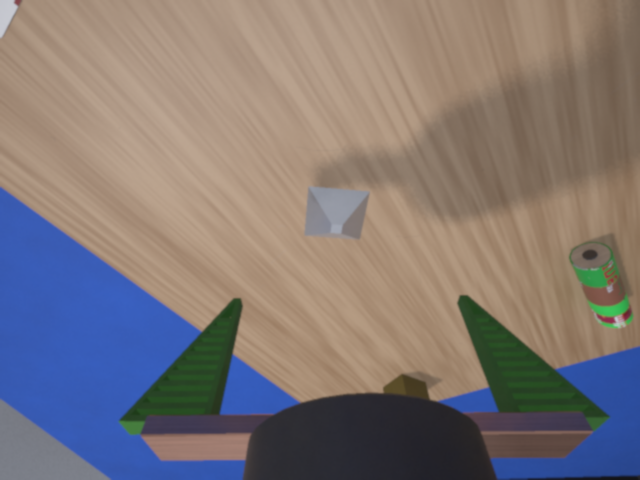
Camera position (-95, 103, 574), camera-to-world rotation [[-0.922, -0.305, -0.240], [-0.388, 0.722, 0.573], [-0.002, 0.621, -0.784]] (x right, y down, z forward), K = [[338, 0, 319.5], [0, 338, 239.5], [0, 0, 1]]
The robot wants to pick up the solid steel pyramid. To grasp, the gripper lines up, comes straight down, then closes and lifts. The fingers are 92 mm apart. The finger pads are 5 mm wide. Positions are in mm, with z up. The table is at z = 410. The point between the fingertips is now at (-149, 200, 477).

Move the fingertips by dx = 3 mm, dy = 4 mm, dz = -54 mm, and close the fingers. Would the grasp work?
No.

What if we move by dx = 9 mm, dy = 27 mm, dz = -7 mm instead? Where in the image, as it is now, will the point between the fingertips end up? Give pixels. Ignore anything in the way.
(307, 319)

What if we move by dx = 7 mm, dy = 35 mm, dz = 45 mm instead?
(301, 444)

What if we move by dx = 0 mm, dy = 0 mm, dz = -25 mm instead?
(346, 261)

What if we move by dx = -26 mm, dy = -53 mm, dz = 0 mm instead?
(480, 227)

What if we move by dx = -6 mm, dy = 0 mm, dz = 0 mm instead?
(361, 304)

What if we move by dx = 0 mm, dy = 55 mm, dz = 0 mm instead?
(303, 365)
